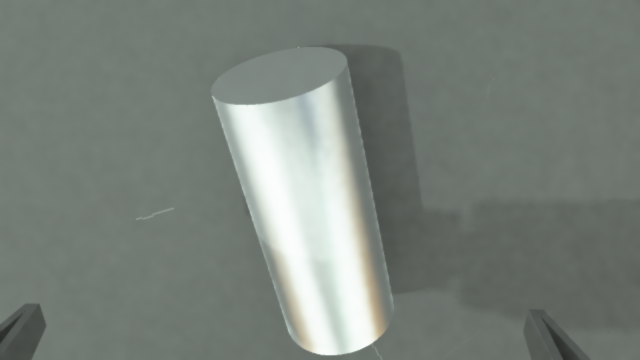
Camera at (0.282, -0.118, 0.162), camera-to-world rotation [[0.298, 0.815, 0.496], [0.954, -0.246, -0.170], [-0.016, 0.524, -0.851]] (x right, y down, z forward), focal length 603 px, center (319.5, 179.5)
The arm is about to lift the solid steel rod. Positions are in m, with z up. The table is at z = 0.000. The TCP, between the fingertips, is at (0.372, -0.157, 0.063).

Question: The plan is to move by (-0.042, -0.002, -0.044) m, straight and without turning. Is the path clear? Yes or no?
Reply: Yes
